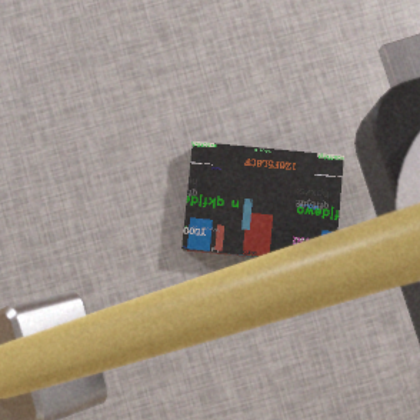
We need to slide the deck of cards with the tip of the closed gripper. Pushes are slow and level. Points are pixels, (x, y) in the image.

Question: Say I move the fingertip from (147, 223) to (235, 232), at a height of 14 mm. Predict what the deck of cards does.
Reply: It slides, and turns counterclockwise by about 25° (seen from above).
